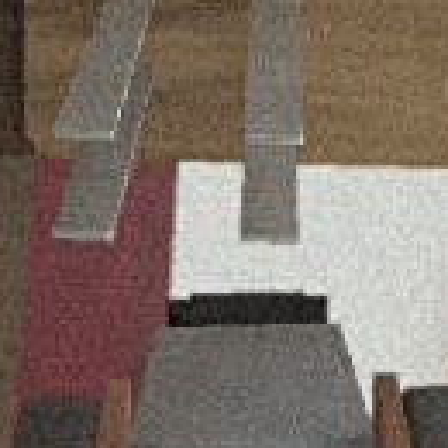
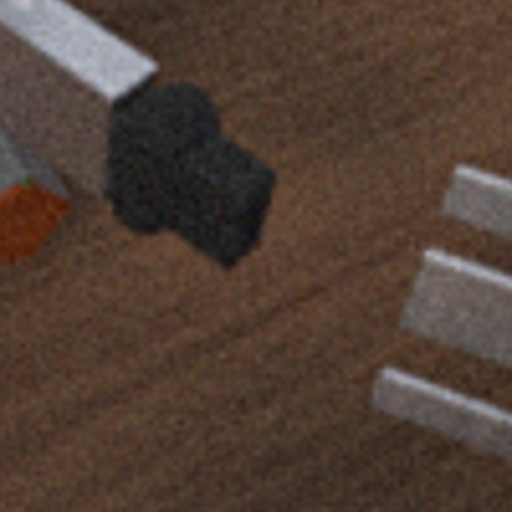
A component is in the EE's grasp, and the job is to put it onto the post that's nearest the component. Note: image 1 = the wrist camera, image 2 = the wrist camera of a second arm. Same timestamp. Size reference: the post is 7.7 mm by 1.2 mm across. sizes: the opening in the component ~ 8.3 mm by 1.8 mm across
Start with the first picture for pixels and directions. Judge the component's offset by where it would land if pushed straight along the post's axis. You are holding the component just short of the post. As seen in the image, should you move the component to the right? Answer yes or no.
Yes

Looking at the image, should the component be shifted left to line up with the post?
No
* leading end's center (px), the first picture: (247, 321)

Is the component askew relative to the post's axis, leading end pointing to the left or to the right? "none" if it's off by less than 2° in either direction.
none

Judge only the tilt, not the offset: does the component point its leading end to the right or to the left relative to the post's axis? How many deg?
1.3° left
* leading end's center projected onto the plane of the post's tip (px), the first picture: (251, 237)
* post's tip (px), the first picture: (269, 240)
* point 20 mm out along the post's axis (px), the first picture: (267, 328)

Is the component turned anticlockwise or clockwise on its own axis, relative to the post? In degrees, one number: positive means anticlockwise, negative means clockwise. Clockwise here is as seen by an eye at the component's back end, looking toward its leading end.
2.4
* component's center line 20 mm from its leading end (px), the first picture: (249, 370)
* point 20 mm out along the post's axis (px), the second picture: (248, 211)
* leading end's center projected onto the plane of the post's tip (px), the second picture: (414, 282)
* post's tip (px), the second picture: (418, 272)
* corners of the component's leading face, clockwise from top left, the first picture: (189, 292), (305, 289), (306, 350), (189, 353)

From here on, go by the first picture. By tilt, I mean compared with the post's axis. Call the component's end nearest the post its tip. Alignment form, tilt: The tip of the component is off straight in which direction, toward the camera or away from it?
The tip is off straight by 18.1° away from the camera.

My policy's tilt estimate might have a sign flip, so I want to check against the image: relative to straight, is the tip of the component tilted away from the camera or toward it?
The tip is tilted away from the camera.
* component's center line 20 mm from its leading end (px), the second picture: (125, 133)
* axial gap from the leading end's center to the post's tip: 19.3 mm
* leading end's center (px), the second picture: (252, 224)
